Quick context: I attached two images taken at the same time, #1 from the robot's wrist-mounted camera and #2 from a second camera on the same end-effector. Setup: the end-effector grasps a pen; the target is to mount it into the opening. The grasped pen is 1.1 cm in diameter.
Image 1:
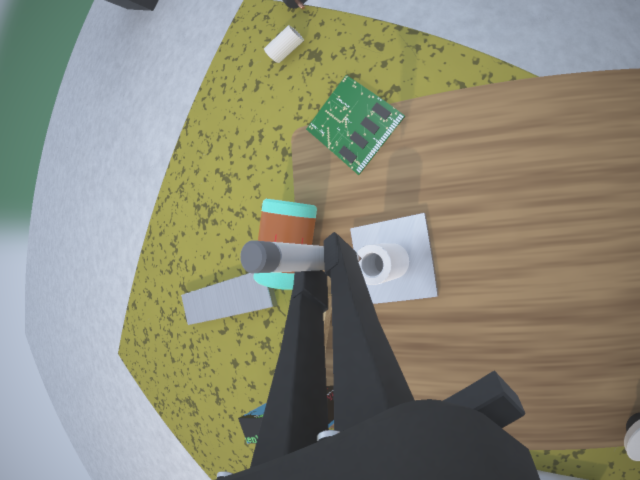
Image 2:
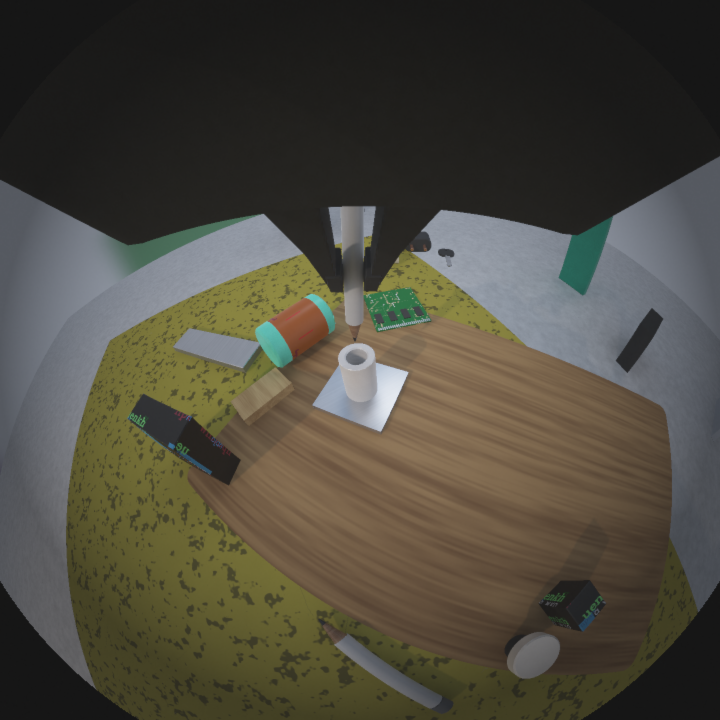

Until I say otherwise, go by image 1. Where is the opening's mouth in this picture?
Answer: [371, 264]
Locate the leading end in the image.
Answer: [360, 258]
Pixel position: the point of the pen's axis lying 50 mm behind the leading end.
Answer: [322, 258]
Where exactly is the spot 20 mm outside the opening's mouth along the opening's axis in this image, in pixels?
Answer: [357, 267]
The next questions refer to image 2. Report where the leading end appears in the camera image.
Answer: [354, 341]
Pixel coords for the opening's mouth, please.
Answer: [356, 356]
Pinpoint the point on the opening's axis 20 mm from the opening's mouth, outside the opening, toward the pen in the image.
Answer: [352, 334]
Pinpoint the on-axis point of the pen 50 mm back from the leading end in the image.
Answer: [353, 274]
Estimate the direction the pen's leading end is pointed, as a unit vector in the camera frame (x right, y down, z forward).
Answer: [0.00, 0.67, 0.74]
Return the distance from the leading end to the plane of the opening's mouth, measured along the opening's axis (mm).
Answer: 8.9 mm
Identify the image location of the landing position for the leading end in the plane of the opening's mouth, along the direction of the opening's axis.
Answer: [356, 350]
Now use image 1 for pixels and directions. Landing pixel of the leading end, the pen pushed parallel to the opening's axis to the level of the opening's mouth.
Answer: [367, 257]
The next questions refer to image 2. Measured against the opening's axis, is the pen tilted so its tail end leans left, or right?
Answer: Right
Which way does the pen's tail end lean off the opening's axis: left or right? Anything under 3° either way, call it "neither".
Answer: Right
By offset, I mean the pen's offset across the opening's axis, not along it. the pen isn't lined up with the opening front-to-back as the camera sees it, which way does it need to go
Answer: forward, toward the camera
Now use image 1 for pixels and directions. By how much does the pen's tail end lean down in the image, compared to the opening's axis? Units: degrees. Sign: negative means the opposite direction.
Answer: -3
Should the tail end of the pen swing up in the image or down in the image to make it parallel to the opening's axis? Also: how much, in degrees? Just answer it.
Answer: Down, 3°
